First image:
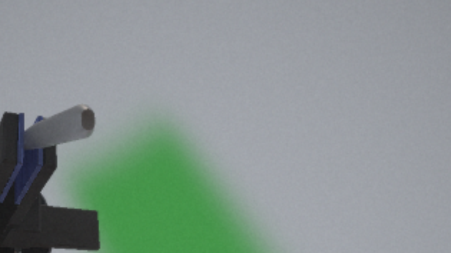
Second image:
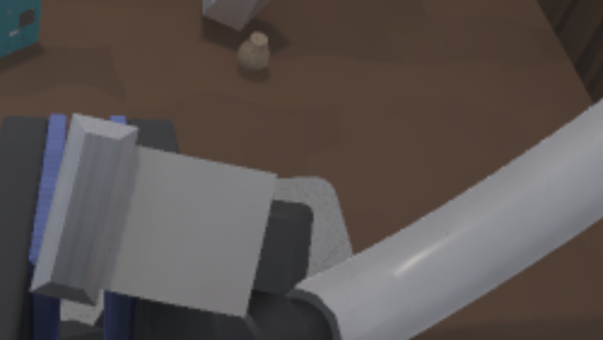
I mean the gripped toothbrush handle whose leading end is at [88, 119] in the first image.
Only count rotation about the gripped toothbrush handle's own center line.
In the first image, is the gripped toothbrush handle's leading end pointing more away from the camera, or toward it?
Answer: toward

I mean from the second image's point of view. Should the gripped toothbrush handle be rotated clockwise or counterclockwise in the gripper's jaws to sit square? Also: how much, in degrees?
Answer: counterclockwise, 12 deg
